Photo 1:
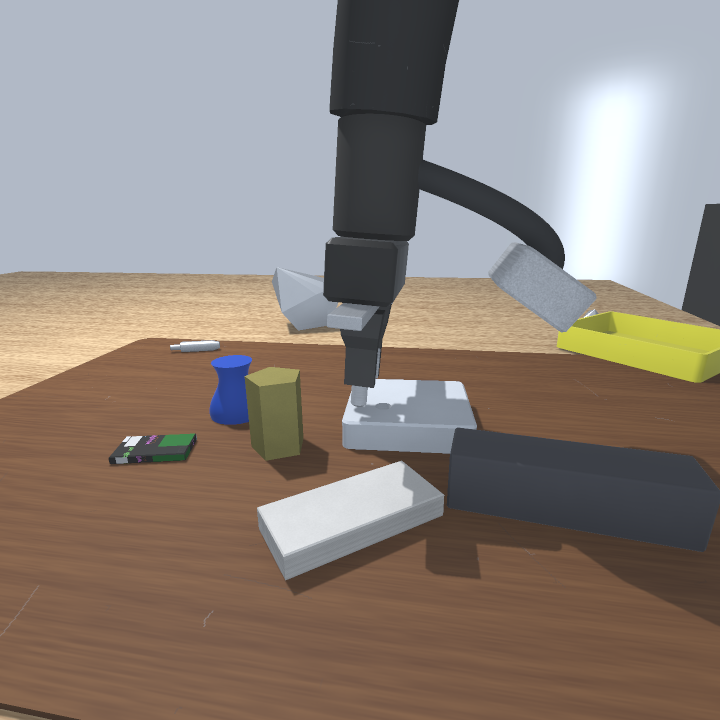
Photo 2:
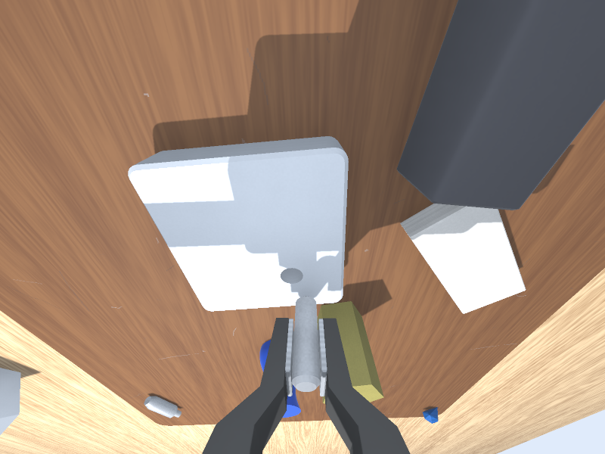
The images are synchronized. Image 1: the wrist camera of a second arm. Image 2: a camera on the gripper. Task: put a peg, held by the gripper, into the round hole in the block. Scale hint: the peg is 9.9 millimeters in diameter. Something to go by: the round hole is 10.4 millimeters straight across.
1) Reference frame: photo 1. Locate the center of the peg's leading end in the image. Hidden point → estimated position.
(358, 404)
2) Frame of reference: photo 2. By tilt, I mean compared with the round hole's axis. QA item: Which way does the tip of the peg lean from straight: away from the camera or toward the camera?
The tip leans 4.3° away from the camera.
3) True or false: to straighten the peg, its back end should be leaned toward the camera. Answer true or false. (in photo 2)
false
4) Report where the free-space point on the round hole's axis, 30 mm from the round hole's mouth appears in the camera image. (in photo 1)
(383, 360)
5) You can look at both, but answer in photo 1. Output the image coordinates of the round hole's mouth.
(383, 406)
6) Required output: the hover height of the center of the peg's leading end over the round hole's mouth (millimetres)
2.8
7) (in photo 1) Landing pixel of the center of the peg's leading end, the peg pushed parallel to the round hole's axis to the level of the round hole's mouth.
(358, 408)
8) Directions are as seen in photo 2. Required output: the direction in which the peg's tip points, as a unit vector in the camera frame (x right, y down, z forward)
[0.01, -0.50, 0.86]
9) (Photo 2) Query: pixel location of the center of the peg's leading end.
(306, 301)
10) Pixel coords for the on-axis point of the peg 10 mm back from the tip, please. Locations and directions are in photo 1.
(359, 389)
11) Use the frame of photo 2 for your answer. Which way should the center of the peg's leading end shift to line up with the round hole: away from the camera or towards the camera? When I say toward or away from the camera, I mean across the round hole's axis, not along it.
Towards
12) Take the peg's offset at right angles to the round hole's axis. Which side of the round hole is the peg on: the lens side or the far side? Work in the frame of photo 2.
the far side
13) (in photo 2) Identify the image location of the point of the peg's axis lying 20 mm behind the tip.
(306, 341)
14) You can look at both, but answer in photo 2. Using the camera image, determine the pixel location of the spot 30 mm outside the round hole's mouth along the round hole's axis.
(289, 343)
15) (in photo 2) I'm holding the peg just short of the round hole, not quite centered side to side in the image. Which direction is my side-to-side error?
Rightward.
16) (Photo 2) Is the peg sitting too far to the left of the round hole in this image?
No
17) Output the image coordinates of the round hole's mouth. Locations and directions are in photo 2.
(291, 276)
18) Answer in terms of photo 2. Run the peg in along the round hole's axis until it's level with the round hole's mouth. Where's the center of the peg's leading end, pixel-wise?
(305, 296)
